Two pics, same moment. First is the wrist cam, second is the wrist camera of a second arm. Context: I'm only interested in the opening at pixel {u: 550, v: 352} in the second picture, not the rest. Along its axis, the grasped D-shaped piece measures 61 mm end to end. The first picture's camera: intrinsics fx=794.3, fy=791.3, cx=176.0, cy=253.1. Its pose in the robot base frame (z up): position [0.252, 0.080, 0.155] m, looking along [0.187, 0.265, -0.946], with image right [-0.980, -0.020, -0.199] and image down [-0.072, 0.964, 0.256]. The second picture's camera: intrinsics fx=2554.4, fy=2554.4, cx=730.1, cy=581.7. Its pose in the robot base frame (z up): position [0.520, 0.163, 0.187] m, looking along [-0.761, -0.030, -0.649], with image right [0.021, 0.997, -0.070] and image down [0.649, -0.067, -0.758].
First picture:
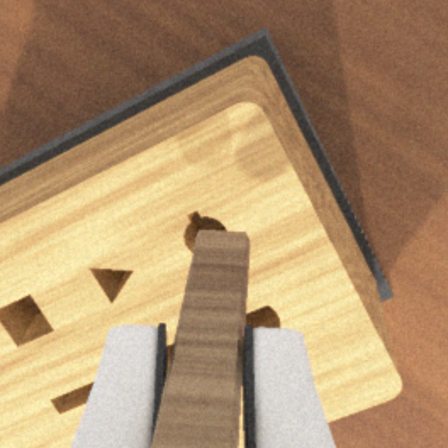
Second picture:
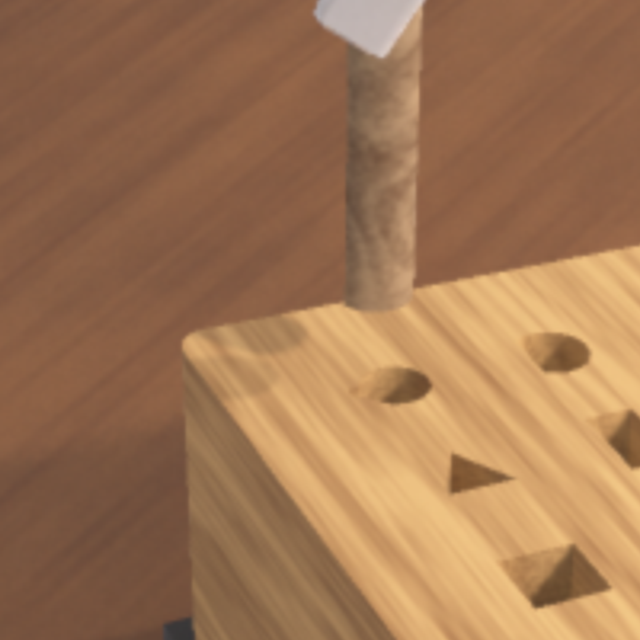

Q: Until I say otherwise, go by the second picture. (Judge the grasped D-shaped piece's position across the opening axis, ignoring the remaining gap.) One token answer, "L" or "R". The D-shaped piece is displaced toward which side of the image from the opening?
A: L

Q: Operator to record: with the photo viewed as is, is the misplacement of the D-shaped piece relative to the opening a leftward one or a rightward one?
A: Leftward

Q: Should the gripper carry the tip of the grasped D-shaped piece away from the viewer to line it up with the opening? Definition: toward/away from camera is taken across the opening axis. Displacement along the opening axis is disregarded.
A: yes

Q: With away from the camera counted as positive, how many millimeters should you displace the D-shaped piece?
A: 5.1 mm

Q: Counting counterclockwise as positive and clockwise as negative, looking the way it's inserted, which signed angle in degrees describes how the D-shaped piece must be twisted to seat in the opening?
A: 29.2°

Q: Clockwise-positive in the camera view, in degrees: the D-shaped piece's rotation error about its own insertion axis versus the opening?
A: 29.2°

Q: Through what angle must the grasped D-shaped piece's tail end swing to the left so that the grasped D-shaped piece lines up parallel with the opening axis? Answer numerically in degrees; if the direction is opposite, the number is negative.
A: 0.7

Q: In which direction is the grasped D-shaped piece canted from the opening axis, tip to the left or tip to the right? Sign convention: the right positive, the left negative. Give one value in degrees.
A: -0.7
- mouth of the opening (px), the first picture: [255, 324]
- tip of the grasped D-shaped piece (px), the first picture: [222, 245]
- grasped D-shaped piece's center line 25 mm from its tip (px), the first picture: [213, 315]
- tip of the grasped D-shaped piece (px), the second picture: [371, 291]
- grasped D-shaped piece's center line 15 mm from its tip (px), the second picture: [374, 175]
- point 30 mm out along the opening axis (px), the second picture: [562, 126]
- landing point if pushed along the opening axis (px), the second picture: [371, 367]
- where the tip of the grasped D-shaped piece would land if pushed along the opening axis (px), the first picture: [226, 223]

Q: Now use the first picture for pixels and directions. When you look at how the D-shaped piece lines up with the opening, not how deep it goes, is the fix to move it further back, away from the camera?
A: Yes

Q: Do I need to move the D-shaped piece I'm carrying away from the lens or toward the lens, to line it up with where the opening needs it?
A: I need to move it away from the lens.
